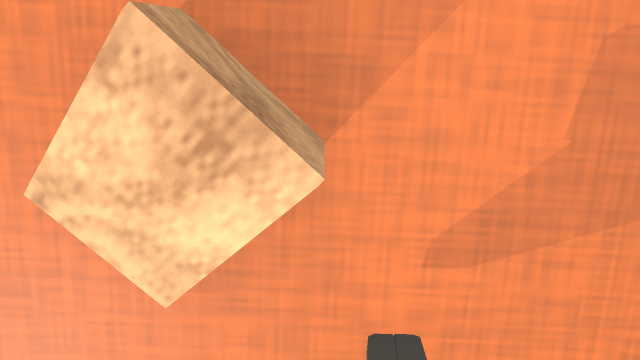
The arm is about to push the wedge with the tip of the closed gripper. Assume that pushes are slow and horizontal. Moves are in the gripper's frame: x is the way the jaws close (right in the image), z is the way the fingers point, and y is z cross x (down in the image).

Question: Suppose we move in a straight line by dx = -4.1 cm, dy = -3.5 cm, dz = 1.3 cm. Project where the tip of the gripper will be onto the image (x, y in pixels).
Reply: (219, 188)

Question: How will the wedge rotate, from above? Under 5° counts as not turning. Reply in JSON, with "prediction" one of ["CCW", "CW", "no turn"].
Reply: {"prediction": "no turn"}
